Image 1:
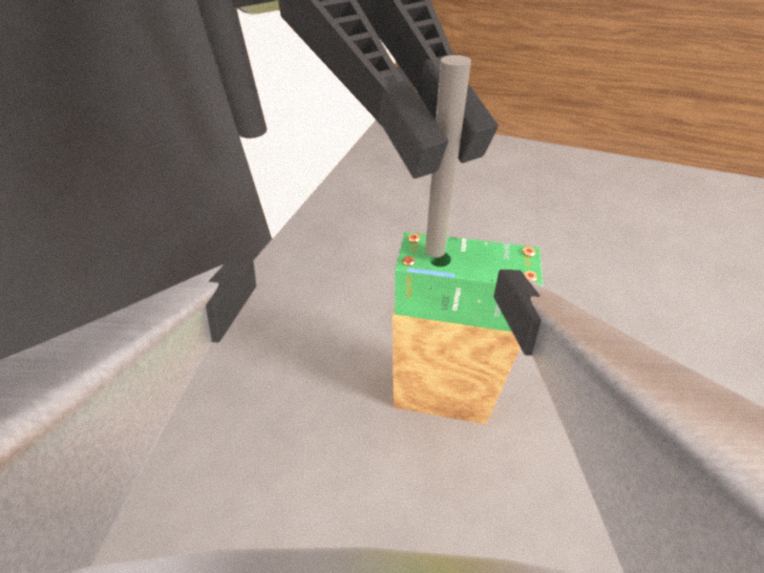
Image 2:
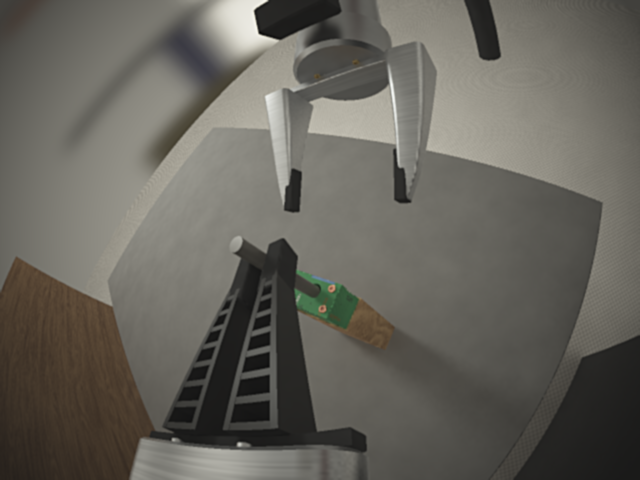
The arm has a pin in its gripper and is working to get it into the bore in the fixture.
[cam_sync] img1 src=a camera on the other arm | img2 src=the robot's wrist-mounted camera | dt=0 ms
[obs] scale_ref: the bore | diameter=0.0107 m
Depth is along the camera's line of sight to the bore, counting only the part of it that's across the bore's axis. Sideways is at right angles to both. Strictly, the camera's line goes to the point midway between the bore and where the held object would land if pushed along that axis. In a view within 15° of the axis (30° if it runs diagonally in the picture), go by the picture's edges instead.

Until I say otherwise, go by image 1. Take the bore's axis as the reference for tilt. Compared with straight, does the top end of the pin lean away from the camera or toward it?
away
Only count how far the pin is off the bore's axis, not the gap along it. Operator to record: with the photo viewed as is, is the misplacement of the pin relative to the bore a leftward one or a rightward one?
Leftward
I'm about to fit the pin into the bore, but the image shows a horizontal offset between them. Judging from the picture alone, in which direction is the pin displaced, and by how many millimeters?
Left, 2.6 mm.
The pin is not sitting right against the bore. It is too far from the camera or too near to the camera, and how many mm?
Too far from the camera, by 2.0 mm.
